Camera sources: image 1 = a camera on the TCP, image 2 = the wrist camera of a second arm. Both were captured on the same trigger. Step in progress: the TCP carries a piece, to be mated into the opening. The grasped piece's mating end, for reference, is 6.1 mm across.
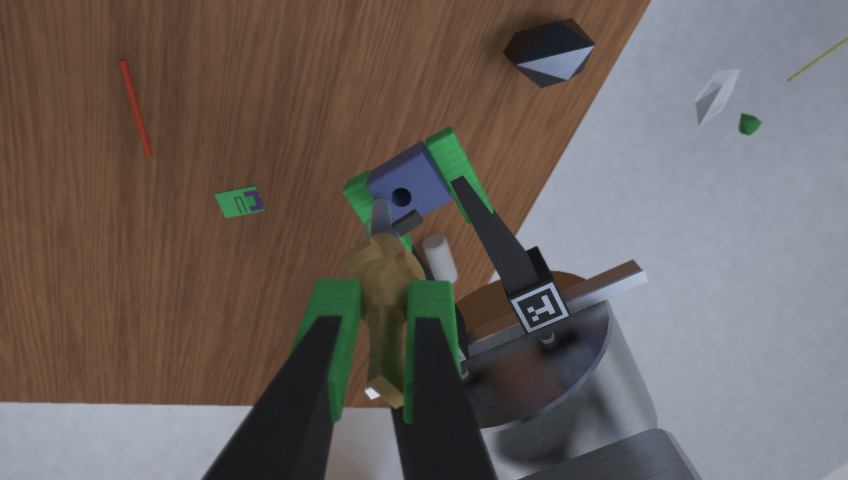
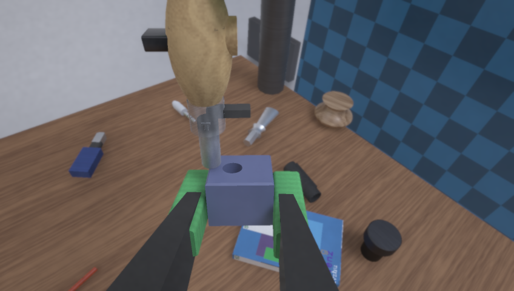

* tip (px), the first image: (381, 206)
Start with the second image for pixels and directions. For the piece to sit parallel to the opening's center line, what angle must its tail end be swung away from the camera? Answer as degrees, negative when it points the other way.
9.4
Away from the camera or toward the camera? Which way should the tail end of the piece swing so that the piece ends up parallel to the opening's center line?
away
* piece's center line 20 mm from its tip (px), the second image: (206, 107)
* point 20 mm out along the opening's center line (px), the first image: (398, 222)
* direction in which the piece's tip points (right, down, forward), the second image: [-0.02, 0.80, 0.59]
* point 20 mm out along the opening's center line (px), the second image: (229, 108)
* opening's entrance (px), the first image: (401, 197)
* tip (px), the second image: (211, 162)
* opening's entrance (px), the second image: (232, 167)
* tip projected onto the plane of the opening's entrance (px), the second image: (211, 166)
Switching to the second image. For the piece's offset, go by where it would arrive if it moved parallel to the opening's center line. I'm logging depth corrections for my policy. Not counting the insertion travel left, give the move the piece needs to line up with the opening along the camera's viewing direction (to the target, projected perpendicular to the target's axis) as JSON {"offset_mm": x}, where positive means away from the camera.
{"offset_mm": -1.9}
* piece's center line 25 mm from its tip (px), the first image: (382, 251)
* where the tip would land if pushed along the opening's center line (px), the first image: (381, 205)
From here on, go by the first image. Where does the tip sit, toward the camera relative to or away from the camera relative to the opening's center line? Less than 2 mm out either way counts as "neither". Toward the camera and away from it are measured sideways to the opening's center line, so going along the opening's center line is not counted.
away
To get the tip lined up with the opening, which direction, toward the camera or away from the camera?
toward
